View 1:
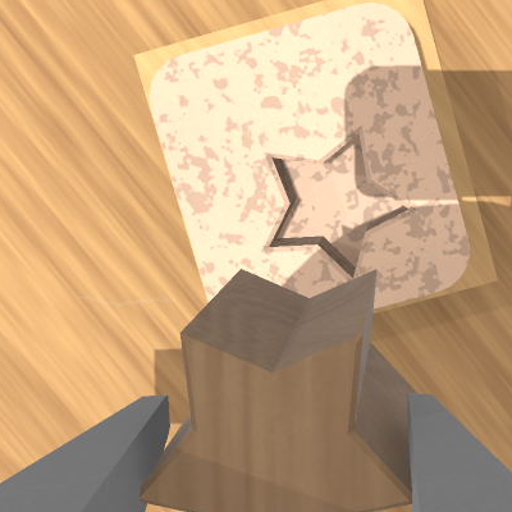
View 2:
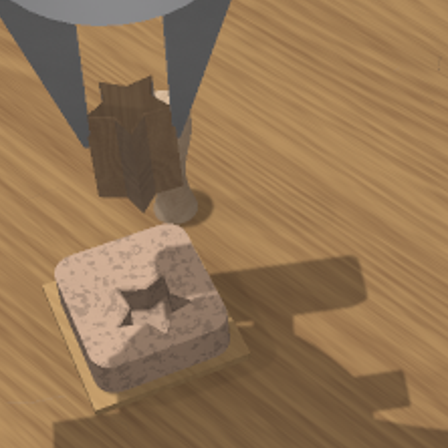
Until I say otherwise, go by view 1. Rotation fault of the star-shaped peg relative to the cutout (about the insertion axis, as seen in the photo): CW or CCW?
CW
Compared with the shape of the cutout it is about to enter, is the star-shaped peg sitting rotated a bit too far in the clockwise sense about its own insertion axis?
Yes
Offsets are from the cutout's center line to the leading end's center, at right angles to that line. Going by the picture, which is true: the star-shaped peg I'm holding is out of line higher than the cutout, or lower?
lower
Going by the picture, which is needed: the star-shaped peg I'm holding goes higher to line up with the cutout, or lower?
higher
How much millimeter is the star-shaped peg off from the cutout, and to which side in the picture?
3.4 mm to the right
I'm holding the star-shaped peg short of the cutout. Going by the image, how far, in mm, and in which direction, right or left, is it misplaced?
3.4 mm, right
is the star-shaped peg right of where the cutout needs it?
yes
